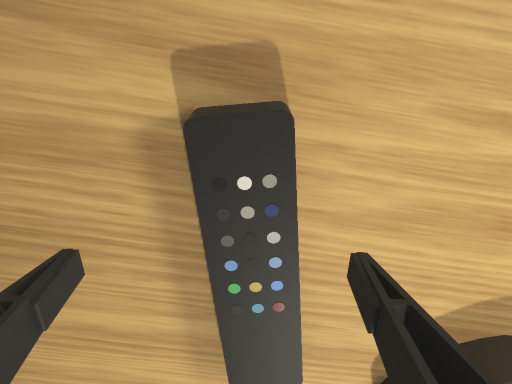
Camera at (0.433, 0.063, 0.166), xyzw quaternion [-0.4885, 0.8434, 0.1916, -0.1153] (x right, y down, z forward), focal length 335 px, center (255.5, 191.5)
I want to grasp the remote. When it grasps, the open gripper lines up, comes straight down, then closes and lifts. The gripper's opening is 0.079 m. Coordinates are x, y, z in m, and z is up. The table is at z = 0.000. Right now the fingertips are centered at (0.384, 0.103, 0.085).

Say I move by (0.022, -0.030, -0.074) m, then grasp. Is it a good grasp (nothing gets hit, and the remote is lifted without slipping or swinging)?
No.

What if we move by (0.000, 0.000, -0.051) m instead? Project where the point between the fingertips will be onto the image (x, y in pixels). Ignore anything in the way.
(227, 190)

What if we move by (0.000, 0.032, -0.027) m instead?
(154, 253)
